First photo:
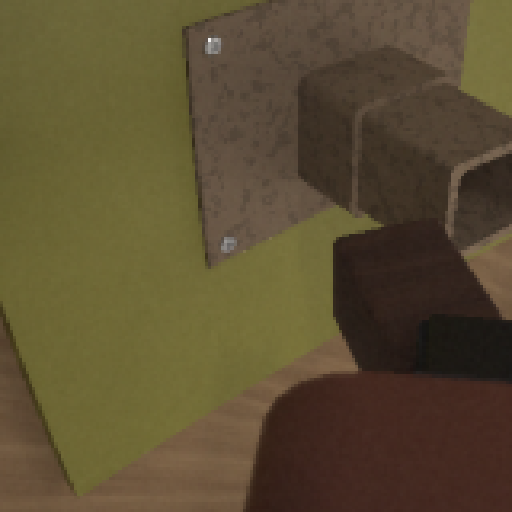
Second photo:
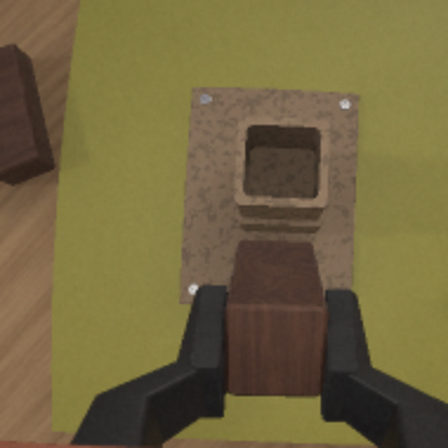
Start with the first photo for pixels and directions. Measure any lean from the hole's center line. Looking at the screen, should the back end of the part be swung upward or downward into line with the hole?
upward
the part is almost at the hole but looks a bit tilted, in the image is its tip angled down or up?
its tip is angled up.
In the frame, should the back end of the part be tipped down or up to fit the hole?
up
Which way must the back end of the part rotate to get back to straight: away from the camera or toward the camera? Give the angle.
Away from the camera, 14°
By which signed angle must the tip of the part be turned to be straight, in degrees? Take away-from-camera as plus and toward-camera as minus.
-14°
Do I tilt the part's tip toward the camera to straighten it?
Yes.
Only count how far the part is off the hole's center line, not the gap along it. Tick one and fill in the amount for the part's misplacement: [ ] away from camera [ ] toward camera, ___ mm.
Toward camera, 25.1 mm
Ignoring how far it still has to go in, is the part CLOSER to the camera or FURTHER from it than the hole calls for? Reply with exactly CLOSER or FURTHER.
CLOSER
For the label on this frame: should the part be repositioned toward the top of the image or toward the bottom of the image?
Top
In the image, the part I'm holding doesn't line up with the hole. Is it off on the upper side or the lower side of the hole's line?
lower
